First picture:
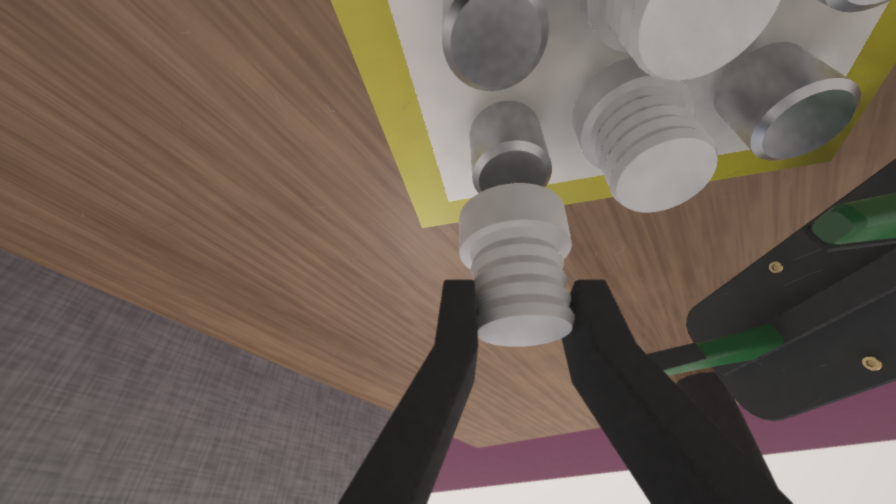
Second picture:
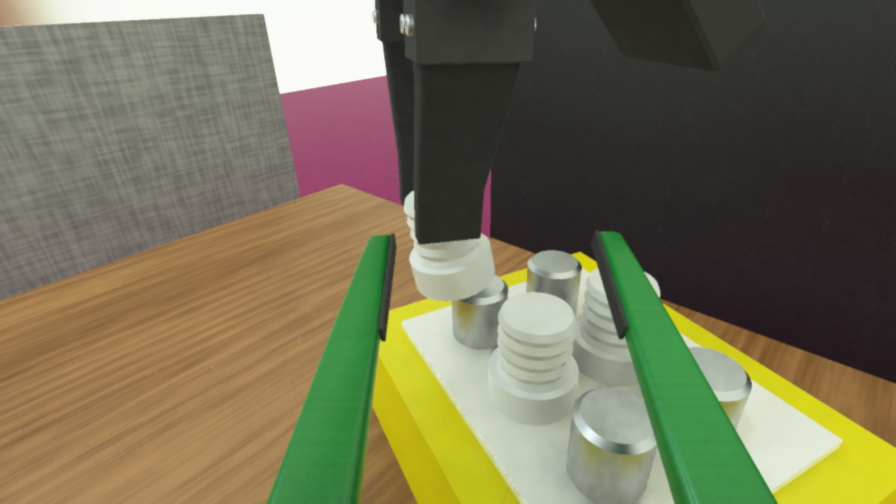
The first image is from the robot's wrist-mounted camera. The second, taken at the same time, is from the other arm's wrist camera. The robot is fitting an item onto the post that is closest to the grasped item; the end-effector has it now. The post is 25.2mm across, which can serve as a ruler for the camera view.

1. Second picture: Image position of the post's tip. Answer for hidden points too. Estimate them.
(479, 284)
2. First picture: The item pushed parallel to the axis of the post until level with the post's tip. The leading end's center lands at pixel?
(508, 205)
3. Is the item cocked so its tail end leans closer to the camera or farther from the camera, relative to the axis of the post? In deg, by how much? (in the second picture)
3° closer
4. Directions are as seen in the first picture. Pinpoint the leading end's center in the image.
(510, 217)
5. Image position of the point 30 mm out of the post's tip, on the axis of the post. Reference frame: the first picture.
(525, 251)
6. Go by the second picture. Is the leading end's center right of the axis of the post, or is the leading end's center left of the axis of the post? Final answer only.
Left
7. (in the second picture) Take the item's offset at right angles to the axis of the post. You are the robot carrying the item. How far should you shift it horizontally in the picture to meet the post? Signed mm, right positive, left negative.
+10.4 mm
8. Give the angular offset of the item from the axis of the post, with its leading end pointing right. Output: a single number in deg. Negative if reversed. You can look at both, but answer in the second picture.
9
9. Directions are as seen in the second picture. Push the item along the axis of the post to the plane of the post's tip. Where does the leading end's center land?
(455, 288)
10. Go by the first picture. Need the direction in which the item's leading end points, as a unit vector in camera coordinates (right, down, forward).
[-0.01, -0.86, 0.51]
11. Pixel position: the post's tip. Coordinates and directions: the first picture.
(512, 179)
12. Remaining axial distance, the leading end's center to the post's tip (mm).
6.1 mm
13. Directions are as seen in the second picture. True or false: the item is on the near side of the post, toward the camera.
True
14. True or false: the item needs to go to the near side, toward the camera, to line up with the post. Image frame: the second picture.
False
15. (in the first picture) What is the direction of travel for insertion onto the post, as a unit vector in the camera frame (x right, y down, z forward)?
[0.00, -0.76, 0.65]
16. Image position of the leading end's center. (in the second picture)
(455, 276)
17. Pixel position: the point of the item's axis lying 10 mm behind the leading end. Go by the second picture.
(451, 257)
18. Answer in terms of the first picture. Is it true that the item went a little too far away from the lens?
Yes
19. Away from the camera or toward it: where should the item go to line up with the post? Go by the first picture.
Toward it
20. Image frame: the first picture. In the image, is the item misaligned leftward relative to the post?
Yes
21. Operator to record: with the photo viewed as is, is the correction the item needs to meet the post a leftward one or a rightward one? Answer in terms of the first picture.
Rightward
